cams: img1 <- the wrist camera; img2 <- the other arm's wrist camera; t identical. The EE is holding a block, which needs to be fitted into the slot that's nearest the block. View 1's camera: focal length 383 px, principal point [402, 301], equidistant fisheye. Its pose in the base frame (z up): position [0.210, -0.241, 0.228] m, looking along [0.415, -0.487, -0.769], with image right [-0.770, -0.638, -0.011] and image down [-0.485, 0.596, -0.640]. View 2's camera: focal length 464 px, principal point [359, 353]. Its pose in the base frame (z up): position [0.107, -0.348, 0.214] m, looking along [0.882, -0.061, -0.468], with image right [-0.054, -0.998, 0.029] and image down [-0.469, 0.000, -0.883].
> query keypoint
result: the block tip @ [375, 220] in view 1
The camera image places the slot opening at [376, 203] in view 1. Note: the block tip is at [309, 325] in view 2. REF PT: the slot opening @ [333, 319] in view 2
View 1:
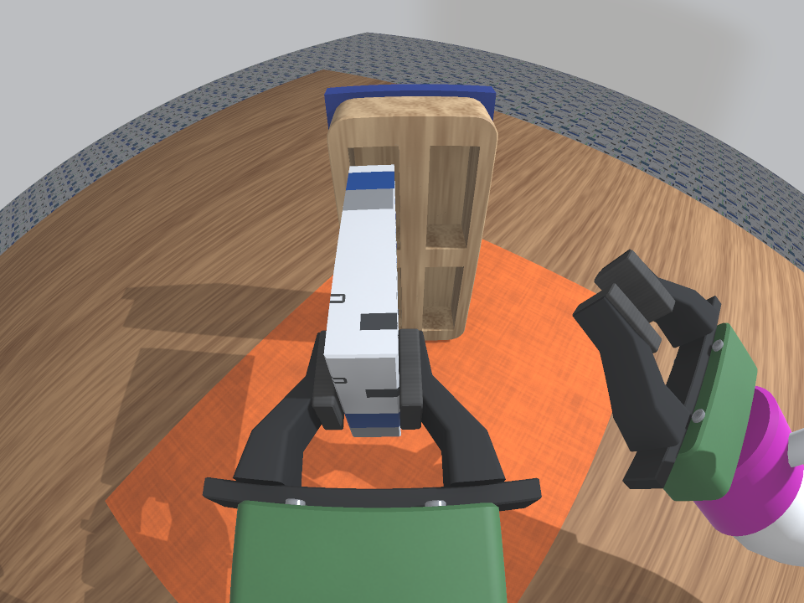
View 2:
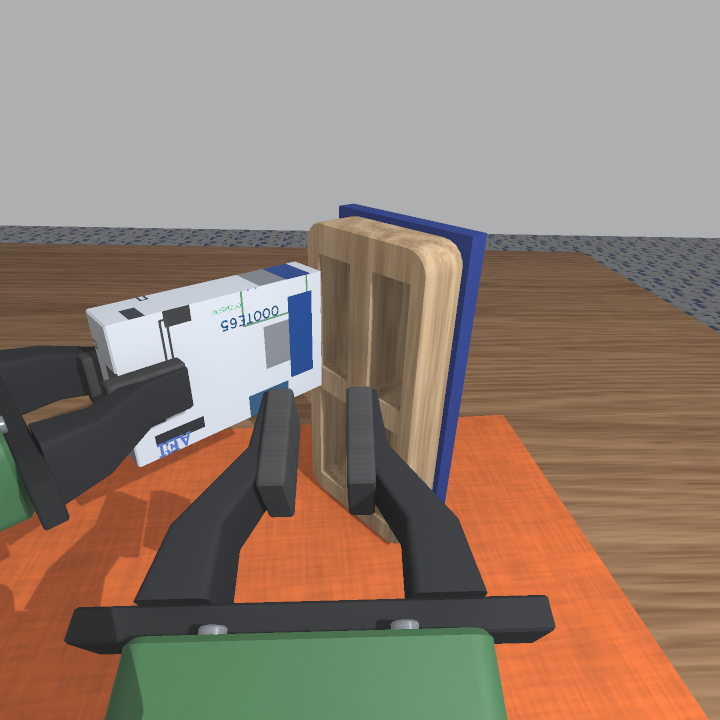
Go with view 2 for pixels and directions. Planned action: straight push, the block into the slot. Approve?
Yes. It's lined up and straight, so slide it straight in.
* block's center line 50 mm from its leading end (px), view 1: [372, 307]
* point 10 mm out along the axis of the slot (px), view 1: [376, 216]
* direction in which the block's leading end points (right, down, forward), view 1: [-0.02, -0.77, 0.64]
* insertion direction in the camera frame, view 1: [-0.02, -0.77, 0.64]
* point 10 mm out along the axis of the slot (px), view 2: [317, 325]
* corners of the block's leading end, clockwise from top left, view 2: [297, 262], [320, 271], [321, 382], [300, 370]
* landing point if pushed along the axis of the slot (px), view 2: [333, 316]
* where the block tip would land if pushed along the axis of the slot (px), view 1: [376, 201]
